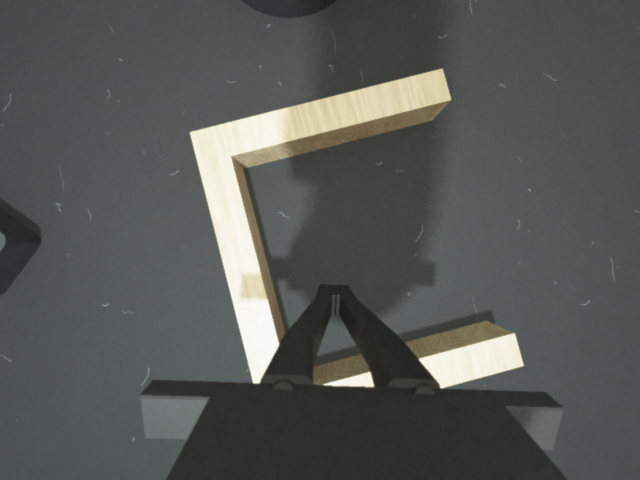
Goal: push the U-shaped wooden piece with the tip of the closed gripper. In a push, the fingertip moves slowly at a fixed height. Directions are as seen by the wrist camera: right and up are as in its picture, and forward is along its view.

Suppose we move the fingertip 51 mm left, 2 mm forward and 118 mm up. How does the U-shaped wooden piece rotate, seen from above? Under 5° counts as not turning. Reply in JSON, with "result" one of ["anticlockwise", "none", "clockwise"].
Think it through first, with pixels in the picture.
The push goes from (333, 293) to (244, 84).
In the picture, it goes mostly up.
The center of mass is at (320, 256).
The push's line passes through the center of mass.
Pushing up, through the center of mass, slides it with almost no turn.
Answer: {"result": "none"}

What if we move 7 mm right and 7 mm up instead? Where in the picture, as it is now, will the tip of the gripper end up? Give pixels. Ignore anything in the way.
(346, 282)

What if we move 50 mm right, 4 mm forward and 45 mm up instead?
(421, 214)
